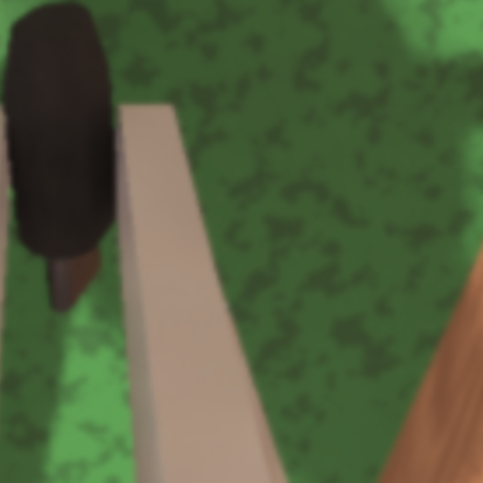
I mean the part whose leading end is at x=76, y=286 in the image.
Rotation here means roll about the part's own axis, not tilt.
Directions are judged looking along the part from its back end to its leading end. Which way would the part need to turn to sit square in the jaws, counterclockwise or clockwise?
Counterclockwise
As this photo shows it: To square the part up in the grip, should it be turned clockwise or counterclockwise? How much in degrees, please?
Counterclockwise, 28°
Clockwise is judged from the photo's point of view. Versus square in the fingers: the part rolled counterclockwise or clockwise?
Clockwise
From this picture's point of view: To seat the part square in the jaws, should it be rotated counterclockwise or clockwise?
Counterclockwise
